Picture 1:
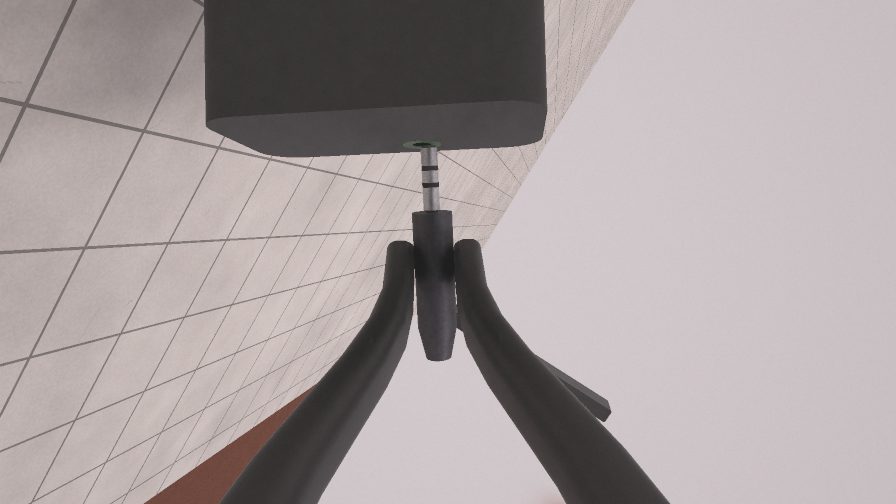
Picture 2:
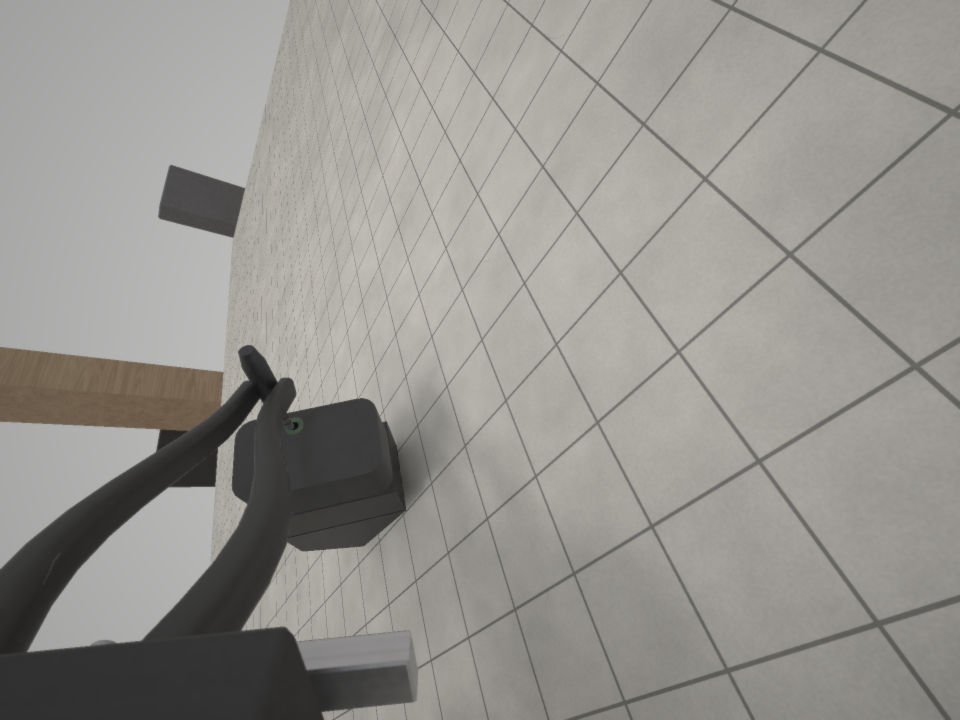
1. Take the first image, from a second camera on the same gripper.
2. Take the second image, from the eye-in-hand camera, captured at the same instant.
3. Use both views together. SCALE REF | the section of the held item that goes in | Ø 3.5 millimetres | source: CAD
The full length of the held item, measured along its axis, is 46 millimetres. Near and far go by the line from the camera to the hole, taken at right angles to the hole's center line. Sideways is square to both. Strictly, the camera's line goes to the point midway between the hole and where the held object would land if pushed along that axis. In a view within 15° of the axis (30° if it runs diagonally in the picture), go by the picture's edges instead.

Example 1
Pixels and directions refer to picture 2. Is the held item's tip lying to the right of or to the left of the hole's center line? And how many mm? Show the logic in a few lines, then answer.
Tip at (290, 428), hole at (294, 425)
Gap along the axis ≈ 0.4 mm
Pushed straight in, it lands at (290, 428)
Its miss has a component of 4.4 px left
Scale that way ≈ 2.49 px/mm
Offset = 4.4 / 2.49 = 1.8 mm
So: 1.8 mm left

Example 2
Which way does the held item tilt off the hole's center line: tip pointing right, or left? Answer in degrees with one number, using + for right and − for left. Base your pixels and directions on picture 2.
-6

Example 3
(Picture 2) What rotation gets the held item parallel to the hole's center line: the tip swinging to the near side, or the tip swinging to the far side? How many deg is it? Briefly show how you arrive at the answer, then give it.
Tip at (290, 428)
30 mm back along its center line: (263, 380)
If it were straight, that would be at (261, 393)
The difference has a component of 10.9 px to the far side
At about 2.1 px/mm, that's 10.9 / 2.1 = 5.2 mm
Its back end leans asin(5.2 / 30) = 10° that way, so its tip points to the near side
So: 10° to the far side
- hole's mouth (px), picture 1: (421, 144)
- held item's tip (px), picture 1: (428, 145)
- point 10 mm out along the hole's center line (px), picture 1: (423, 191)
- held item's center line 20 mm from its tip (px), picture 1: (433, 240)
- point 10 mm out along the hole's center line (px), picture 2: (285, 415)
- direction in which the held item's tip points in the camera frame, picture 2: [0.06, 0.71, 0.71]
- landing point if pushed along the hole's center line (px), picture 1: (428, 143)

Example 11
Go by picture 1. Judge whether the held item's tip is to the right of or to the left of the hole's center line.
right

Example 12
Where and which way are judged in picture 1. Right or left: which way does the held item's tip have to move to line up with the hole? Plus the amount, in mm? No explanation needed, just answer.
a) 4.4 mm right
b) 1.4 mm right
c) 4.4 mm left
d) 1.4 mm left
d
